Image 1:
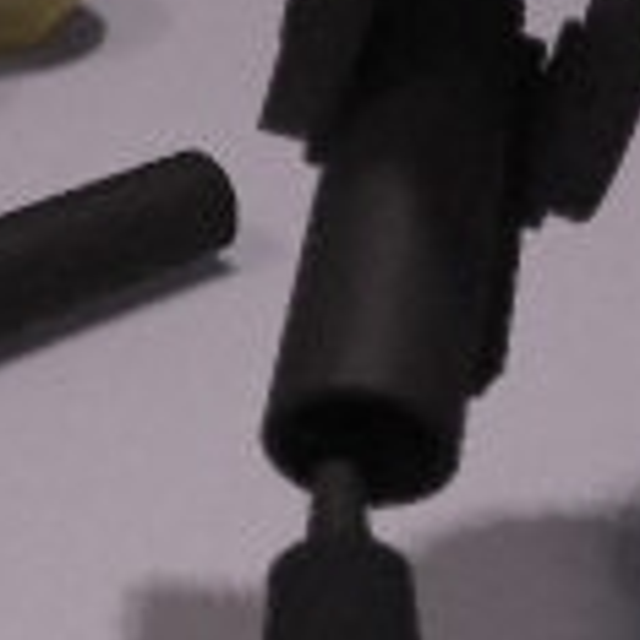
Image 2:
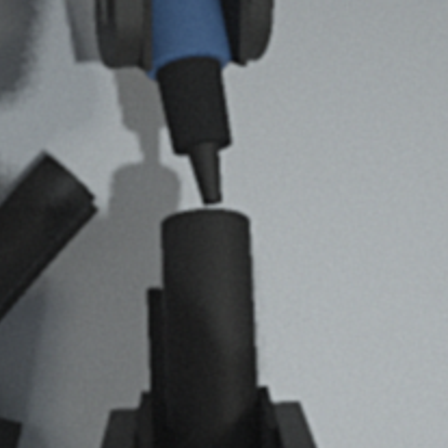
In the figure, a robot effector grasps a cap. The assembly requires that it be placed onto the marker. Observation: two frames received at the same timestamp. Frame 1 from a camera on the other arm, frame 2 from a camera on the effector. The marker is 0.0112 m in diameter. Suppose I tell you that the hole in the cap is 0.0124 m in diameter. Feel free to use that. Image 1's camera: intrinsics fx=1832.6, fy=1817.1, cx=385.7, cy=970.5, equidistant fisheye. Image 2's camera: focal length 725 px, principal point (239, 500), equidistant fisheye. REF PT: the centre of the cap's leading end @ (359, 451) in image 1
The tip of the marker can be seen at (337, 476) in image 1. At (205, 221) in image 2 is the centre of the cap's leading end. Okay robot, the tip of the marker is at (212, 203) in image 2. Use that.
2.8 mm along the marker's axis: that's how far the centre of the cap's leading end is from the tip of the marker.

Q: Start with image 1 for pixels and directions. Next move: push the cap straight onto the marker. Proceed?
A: Not yet. Swing the cap's rear end 9.7° to the left and 5.7° away from the viewer, pivoting on its leading end. Move the cap 1.6 mm to the left. Then push it straight on.
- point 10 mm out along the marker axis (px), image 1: (334, 380)
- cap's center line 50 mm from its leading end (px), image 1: (439, 27)
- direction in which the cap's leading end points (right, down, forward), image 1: [-0.13, 0.92, -0.36]
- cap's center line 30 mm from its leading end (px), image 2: (212, 404)
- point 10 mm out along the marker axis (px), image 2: (223, 262)
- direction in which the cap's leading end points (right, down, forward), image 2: [-0.04, -1.00, -0.07]
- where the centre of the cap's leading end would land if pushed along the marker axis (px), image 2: (202, 205)
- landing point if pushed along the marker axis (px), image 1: (360, 479)
